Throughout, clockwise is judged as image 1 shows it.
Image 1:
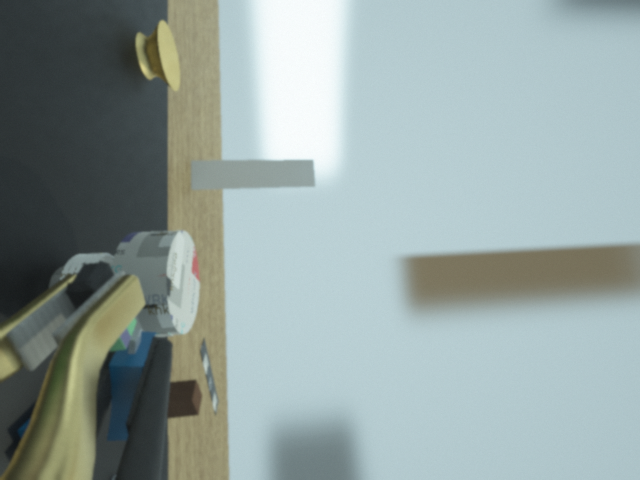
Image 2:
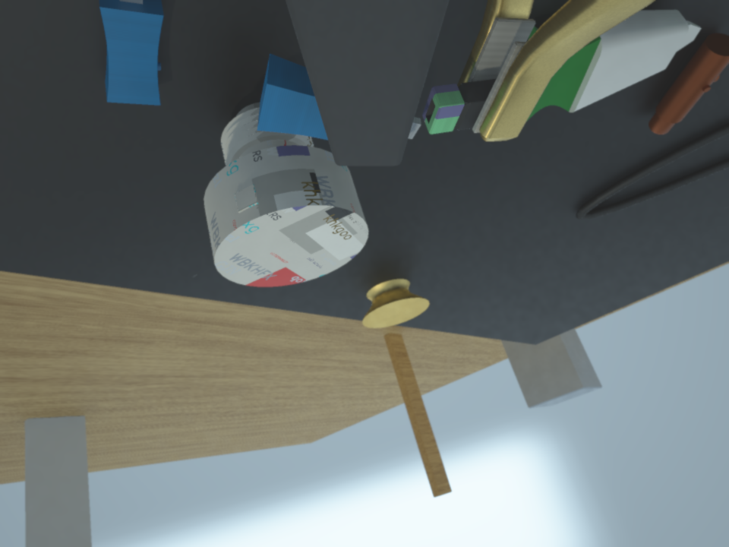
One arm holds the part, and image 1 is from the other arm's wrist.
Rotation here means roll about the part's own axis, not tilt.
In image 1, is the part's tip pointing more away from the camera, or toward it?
Toward
